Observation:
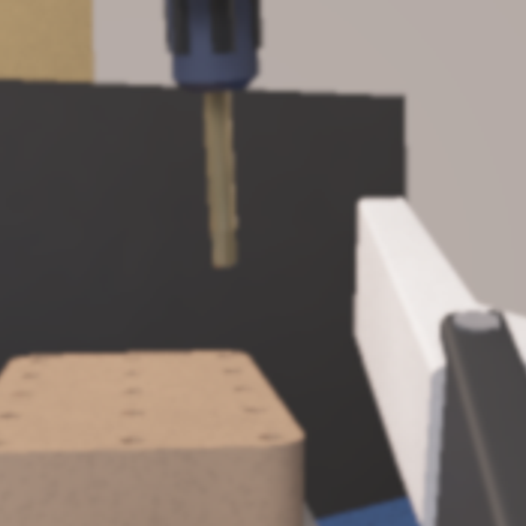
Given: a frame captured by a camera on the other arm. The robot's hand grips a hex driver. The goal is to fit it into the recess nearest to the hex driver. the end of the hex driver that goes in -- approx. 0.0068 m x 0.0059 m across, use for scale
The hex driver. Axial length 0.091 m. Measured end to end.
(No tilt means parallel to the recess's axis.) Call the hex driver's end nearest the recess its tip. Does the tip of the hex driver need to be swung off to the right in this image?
No.

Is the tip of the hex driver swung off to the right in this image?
Yes.

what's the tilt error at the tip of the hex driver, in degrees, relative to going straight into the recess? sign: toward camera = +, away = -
-12°

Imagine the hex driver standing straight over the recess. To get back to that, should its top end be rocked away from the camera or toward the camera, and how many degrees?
Away from the camera, 12 degrees.

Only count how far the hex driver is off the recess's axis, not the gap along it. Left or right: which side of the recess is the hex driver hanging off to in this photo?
left
